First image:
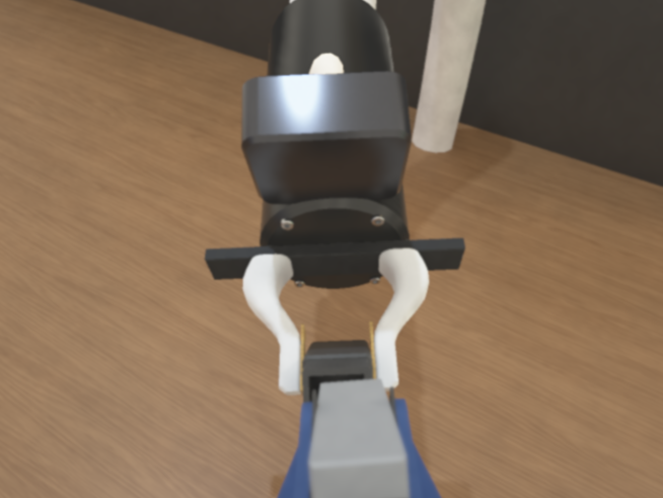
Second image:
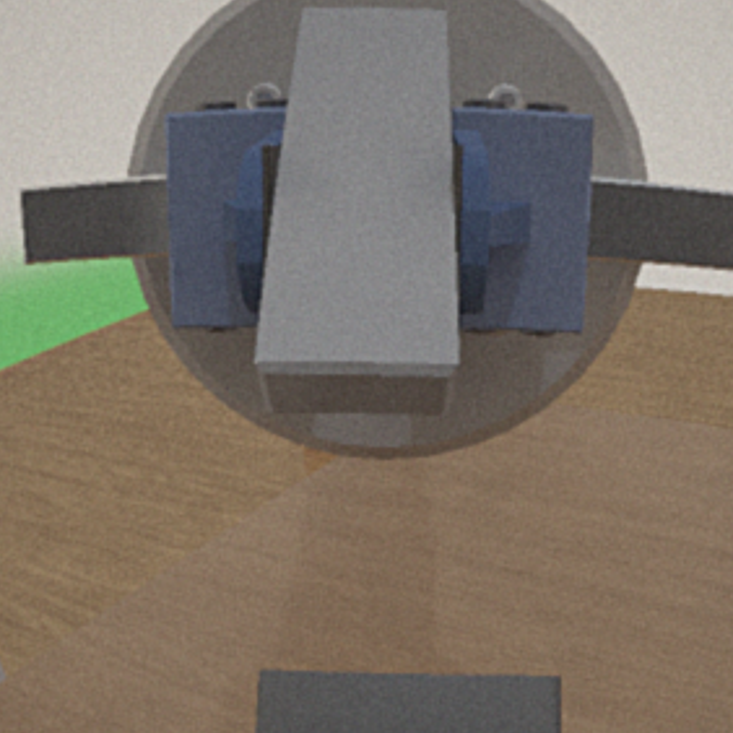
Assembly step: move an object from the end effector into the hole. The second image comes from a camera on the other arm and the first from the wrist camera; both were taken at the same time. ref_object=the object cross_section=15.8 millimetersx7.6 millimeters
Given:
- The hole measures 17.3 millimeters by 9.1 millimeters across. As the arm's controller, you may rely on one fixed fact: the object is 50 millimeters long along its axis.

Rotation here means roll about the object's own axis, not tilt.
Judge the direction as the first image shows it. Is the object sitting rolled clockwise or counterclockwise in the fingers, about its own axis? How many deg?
2 degrees counterclockwise
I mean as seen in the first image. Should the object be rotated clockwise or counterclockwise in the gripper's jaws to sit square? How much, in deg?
2 degrees clockwise
